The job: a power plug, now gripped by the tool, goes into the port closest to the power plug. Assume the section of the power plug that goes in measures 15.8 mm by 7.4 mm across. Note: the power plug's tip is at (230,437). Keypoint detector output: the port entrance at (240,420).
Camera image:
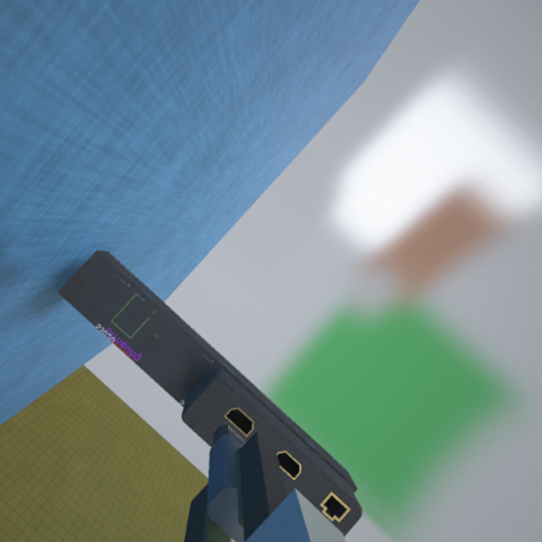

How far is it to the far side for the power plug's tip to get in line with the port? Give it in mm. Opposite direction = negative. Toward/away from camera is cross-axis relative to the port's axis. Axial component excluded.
5.2

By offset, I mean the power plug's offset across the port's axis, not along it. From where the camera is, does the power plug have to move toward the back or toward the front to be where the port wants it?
back

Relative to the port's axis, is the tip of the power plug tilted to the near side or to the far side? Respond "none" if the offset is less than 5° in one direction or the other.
none
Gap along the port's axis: 27.8 mm
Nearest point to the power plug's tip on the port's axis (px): (242,448)
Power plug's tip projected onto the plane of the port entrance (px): (230,411)
